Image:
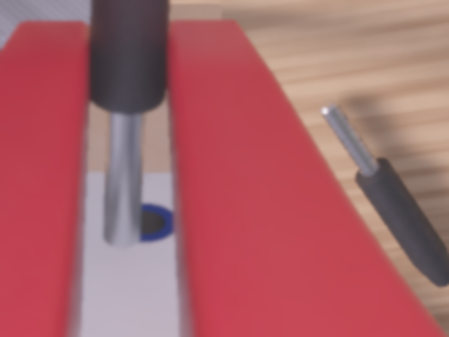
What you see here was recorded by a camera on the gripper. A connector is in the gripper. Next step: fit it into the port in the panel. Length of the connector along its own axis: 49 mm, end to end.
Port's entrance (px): (144, 222)
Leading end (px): (121, 240)
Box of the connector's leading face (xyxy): [108, 232, 134, 248]
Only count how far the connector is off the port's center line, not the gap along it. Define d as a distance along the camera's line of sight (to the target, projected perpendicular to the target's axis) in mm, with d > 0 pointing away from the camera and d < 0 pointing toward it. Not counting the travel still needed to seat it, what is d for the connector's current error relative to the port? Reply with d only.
-5.1
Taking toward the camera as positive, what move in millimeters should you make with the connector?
-5.1 mm
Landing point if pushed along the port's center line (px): (121, 251)
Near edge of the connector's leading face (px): (121, 248)
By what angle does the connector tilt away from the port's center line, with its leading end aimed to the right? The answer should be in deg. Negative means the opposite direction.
-2.3
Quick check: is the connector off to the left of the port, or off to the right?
It's off to the left.
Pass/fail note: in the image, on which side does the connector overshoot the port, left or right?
Left
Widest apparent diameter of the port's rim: 42 px
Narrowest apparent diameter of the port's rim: 24 px
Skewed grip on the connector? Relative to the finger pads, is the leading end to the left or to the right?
Left
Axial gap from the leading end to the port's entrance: 0.0013 m
